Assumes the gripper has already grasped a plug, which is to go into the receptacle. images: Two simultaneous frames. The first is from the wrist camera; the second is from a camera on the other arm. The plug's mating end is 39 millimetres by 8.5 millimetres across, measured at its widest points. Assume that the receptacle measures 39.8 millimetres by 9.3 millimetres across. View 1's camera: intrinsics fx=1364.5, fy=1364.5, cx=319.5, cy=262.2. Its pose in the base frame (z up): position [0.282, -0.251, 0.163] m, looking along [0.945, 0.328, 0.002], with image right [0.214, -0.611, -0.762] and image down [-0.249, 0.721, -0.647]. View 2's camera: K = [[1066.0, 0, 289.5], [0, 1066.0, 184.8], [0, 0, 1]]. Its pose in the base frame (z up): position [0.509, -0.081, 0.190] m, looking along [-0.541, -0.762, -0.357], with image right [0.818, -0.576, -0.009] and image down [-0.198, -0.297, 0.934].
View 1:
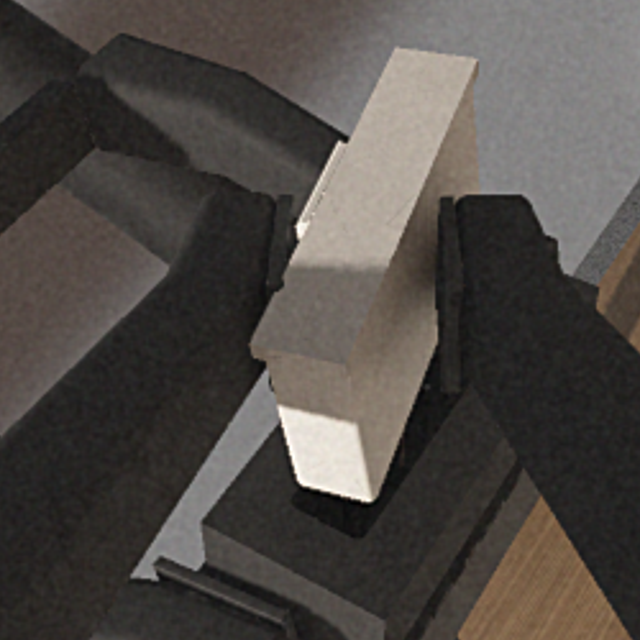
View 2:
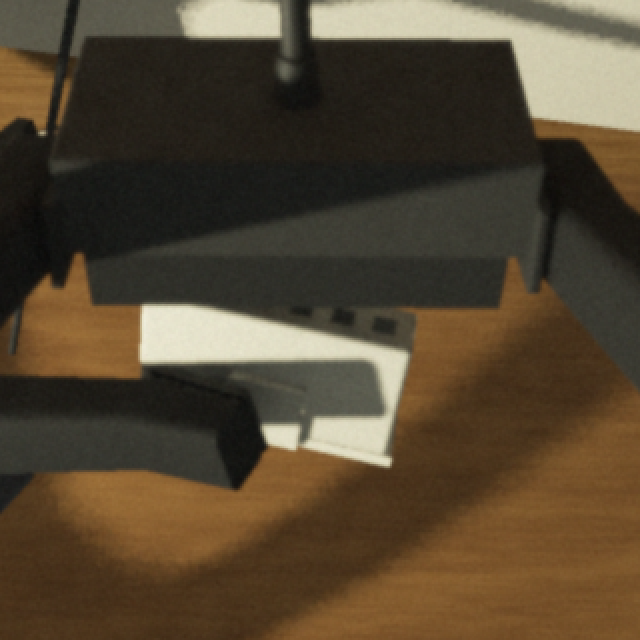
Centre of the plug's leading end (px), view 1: [396, 344]
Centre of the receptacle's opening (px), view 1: [414, 396]
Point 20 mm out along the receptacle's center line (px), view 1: [420, 275]
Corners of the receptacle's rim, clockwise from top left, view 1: [459, 272], [527, 301], [361, 542], [286, 504]
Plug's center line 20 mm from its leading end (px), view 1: [377, 220]
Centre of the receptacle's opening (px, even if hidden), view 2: [295, 246]
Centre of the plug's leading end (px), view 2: [281, 303]
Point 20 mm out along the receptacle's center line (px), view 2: [295, 340]
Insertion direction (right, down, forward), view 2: [0.00, -0.75, -0.66]
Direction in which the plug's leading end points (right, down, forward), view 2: [0.11, -0.79, -0.60]
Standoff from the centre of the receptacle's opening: 10 mm
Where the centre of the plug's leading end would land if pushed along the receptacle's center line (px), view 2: [281, 253]
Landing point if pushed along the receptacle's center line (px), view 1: [394, 402]
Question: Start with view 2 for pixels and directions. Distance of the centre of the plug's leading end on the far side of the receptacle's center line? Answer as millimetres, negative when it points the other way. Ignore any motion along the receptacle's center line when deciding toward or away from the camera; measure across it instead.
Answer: -2
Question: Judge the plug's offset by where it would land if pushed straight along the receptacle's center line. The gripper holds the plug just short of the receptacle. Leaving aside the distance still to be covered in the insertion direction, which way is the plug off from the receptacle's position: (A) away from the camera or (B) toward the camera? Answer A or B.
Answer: B
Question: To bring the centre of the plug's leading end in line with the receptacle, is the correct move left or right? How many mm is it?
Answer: Right, 2 mm
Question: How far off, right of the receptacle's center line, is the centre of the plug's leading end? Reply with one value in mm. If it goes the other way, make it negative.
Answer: -2
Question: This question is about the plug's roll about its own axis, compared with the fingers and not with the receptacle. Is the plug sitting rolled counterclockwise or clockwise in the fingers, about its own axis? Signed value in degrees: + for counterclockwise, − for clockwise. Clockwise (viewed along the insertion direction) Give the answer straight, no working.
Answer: -19
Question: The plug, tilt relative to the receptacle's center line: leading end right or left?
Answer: Right
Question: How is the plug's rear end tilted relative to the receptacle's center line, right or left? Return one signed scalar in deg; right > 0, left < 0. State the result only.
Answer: -6
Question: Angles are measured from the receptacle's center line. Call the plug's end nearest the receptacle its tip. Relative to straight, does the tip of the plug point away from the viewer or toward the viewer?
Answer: away
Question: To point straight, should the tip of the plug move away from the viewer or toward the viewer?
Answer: toward
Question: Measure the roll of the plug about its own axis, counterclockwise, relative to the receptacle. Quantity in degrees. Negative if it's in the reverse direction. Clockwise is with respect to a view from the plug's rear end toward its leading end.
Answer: 11
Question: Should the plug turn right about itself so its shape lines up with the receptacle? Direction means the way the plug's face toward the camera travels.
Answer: Yes
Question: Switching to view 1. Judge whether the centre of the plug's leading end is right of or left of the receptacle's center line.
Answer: Left
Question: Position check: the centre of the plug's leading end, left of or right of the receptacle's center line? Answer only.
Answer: Left
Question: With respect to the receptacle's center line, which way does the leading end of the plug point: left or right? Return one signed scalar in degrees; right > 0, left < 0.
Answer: 6
